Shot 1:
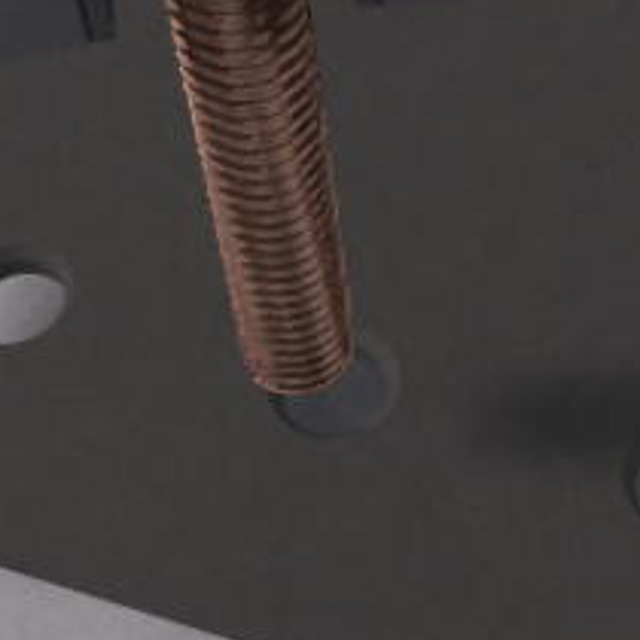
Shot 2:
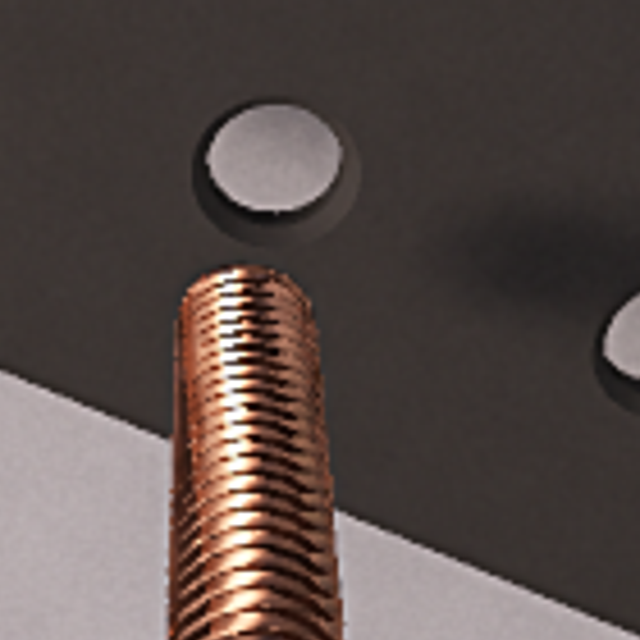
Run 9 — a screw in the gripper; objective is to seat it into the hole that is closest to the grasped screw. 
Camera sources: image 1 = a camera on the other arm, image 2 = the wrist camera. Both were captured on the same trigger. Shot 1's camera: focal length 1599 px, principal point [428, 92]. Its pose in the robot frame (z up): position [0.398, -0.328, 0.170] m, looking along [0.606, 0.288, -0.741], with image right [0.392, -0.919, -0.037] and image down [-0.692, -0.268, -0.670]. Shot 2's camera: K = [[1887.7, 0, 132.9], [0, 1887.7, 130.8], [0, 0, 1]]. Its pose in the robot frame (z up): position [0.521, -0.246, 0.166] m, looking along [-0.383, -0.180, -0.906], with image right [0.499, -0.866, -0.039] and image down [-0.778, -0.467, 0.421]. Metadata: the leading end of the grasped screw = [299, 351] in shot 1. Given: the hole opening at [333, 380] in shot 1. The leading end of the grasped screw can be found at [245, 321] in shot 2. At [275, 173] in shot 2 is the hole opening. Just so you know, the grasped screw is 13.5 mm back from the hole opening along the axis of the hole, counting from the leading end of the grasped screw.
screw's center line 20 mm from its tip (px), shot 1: [275, 212]
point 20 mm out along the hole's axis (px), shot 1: [315, 258]
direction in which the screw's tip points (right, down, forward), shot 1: [0.04, 0.67, 0.74]
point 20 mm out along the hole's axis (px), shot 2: [284, 306]
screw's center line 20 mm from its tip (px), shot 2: [250, 488]
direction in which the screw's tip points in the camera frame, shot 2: [0.04, -0.42, 0.91]
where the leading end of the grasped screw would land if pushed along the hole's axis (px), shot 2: [243, 232]
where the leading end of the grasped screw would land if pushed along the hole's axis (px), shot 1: [313, 429]
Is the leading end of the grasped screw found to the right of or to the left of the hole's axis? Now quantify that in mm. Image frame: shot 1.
2.7 mm left
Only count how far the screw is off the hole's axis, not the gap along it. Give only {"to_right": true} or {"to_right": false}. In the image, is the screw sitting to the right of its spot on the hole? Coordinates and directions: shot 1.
{"to_right": false}
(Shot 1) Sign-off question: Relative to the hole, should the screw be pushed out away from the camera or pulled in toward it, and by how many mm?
Out away from the camera, 4.9 mm
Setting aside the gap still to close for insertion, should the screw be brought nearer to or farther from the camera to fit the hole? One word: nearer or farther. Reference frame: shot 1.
farther
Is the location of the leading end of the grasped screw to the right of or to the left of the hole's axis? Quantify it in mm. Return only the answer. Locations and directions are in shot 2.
2.7 mm left
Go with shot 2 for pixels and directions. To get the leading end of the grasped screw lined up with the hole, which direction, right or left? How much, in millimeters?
2.7 mm right
